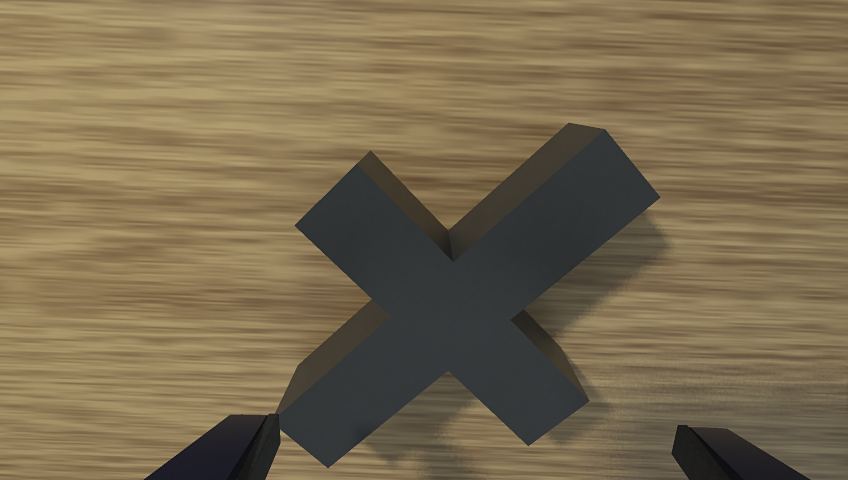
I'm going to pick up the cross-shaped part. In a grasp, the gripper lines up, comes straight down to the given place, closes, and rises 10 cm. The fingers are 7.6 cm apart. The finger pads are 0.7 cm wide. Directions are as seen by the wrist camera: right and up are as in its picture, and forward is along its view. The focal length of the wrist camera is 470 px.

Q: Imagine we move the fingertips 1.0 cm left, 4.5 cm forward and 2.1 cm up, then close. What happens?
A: It's held firmly, and lifts cleanly.
